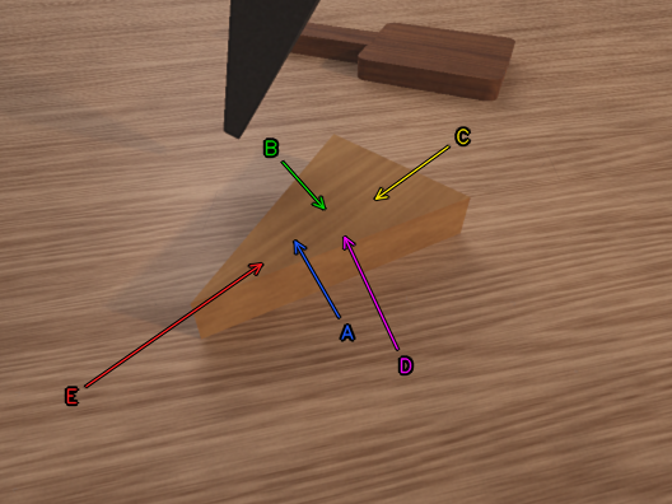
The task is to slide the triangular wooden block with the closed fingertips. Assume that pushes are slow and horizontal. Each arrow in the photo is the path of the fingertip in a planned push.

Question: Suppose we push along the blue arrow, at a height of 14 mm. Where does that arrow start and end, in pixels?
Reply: From [338, 317] to [295, 241]

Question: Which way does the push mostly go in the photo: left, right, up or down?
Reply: up

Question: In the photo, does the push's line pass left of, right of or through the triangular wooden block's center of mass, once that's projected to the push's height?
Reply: Left of it

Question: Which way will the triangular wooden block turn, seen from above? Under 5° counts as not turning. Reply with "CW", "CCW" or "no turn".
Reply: CW
